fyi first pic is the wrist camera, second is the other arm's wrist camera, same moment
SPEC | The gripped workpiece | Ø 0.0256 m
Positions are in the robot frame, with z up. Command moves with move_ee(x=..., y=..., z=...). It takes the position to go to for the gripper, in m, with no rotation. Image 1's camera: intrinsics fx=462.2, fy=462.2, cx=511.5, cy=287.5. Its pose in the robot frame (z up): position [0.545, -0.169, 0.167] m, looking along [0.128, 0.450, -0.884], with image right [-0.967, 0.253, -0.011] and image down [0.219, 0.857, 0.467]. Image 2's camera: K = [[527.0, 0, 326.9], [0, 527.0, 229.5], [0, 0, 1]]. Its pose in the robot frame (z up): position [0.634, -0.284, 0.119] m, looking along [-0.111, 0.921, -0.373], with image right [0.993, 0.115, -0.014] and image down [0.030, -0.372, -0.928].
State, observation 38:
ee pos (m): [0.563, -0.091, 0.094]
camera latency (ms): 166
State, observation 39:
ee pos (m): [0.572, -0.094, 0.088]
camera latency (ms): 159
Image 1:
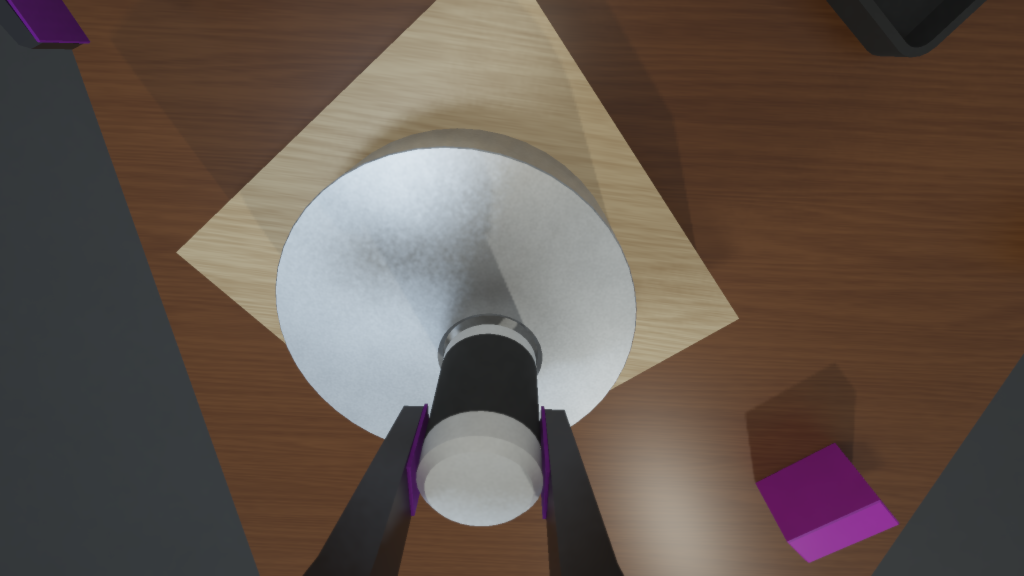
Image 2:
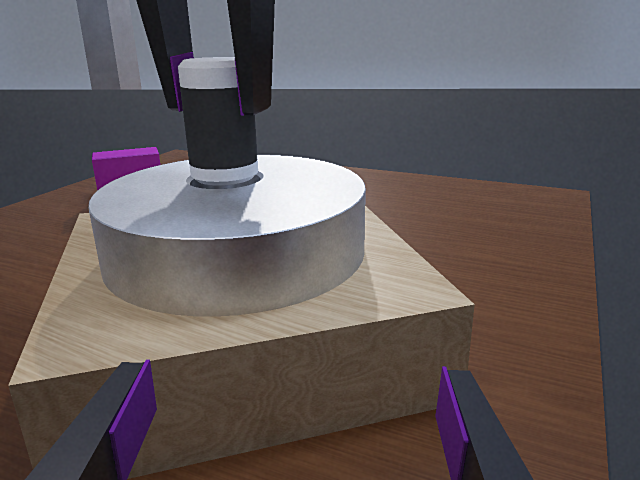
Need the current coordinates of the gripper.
[0.572, -0.094, 0.088]
